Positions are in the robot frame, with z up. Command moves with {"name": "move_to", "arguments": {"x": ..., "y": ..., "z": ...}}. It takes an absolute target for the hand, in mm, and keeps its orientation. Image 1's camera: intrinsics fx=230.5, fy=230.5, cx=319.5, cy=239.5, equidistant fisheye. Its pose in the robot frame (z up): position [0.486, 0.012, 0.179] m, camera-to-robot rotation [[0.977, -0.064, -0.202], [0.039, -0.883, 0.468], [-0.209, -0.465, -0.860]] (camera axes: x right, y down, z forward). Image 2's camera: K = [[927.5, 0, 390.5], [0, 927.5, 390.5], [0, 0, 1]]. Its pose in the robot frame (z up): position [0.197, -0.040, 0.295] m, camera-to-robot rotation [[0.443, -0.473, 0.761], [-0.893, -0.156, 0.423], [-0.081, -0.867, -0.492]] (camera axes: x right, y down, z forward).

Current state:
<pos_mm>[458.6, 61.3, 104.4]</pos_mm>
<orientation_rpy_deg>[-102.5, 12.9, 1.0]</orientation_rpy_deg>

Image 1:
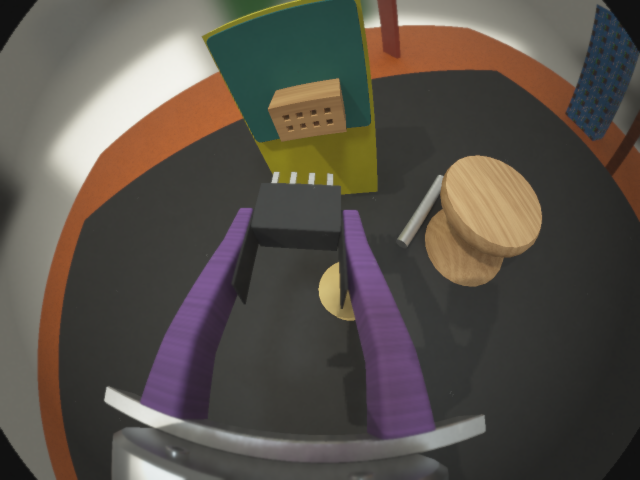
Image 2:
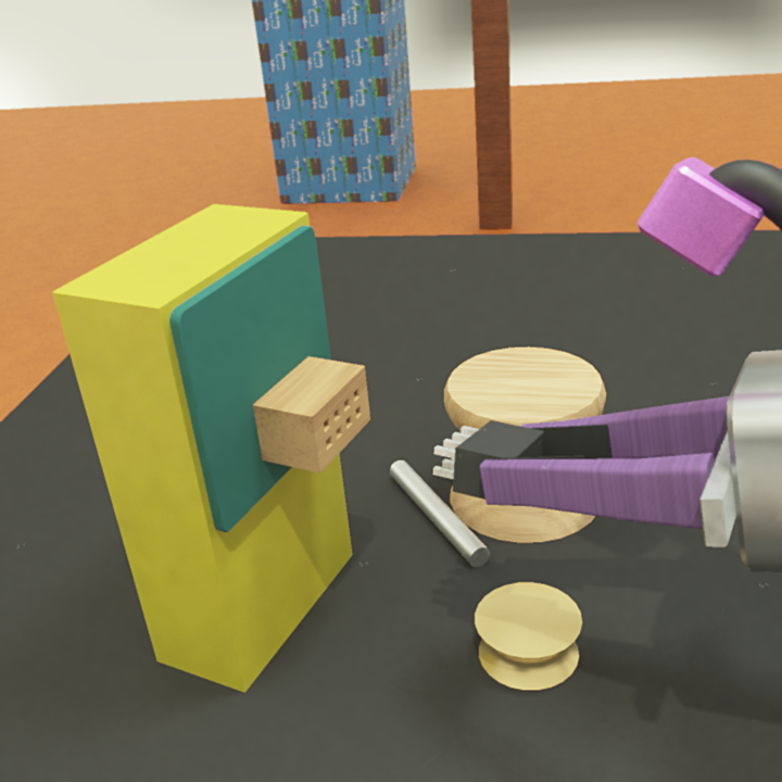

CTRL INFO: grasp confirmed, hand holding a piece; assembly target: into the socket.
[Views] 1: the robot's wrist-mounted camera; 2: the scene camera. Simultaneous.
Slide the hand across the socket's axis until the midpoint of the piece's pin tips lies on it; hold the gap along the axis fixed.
{"name": "move_to", "arguments": {"x": 458.5, "y": 61.3, "z": 109.3}}
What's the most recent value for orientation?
[-102.5, 12.9, 1.0]
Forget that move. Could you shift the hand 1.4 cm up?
{"name": "move_to", "arguments": {"x": 458.6, "y": 61.3, "z": 118.4}}
